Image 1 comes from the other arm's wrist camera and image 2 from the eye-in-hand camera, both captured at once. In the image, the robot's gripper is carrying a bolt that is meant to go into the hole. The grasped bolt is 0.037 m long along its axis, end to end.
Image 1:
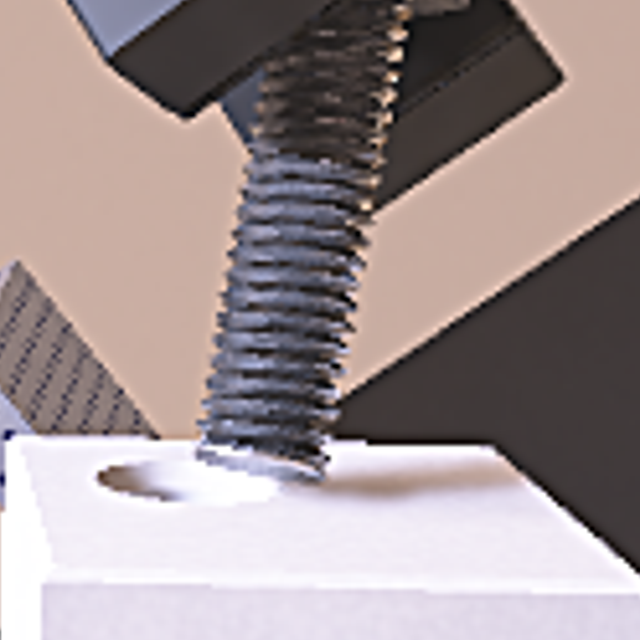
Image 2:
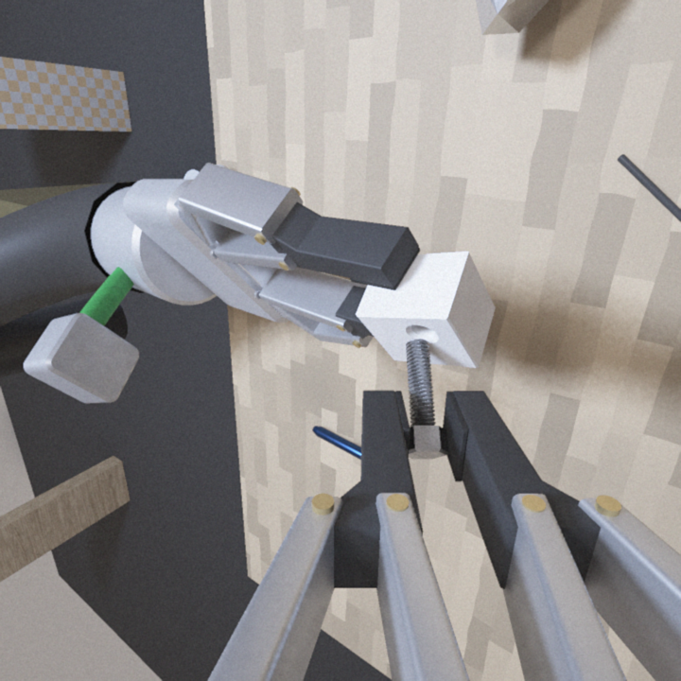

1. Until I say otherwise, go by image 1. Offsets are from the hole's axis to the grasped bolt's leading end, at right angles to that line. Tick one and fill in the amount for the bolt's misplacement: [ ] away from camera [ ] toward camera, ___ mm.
Toward camera, 2 mm
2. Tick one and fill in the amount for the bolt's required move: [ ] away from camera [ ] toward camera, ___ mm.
Away from camera, 2 mm
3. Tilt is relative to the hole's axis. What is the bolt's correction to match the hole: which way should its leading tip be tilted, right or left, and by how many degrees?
Right, 7 degrees
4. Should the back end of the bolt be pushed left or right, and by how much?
Left, 7°
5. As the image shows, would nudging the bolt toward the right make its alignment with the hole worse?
Yes
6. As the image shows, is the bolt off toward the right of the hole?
Yes
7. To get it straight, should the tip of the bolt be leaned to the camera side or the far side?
Lean it 19° to the far side.
